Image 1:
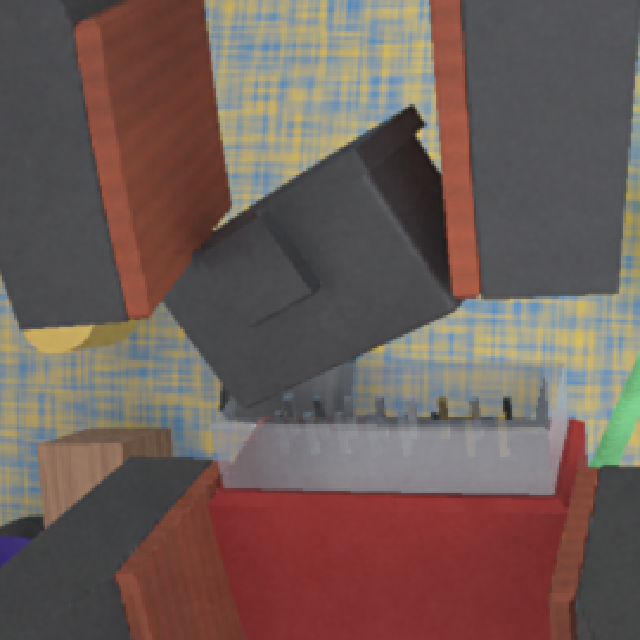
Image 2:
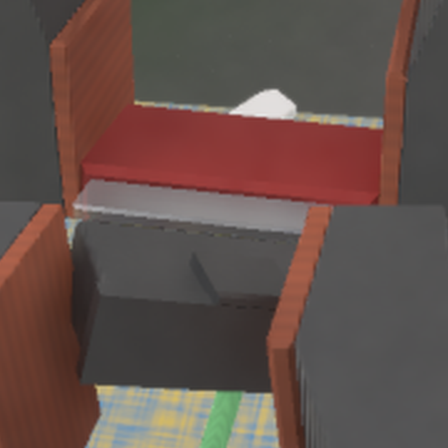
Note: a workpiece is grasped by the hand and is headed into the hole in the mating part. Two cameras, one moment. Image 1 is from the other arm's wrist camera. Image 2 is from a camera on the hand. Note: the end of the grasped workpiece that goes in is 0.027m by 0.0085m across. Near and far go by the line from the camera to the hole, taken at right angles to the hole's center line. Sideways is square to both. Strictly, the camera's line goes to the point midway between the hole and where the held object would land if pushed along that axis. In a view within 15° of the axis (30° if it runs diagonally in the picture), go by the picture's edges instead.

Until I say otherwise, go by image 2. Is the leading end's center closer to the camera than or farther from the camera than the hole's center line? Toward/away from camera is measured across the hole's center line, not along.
closer

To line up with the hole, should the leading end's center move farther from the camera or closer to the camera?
farther

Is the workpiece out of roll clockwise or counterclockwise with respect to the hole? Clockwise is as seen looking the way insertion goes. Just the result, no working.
clockwise

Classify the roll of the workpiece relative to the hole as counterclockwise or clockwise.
clockwise

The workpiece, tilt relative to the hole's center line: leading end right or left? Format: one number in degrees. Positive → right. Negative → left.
-27.9

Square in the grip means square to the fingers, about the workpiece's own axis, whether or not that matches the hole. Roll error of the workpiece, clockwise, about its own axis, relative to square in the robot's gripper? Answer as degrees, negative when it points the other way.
23.3

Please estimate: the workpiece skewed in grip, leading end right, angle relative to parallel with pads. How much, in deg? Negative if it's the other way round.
-28.8

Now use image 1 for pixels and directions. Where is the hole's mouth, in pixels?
[387, 391]

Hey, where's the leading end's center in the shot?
[361, 340]

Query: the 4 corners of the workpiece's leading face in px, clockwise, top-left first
[288, 361], [501, 258], [456, 312], [240, 413]

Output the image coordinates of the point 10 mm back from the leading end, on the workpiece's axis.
[293, 242]

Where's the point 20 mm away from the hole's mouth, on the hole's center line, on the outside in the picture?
[360, 178]

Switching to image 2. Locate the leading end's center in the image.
[198, 271]

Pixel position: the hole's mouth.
[211, 272]

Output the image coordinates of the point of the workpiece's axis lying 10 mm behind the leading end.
[228, 325]

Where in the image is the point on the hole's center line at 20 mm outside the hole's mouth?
[165, 377]

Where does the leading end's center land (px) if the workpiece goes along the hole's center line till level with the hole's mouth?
[213, 237]

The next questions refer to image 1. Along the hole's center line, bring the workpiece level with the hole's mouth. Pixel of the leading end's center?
[373, 415]

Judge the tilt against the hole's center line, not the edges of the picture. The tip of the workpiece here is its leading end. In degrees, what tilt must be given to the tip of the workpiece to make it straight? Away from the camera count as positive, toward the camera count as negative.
+12.6°
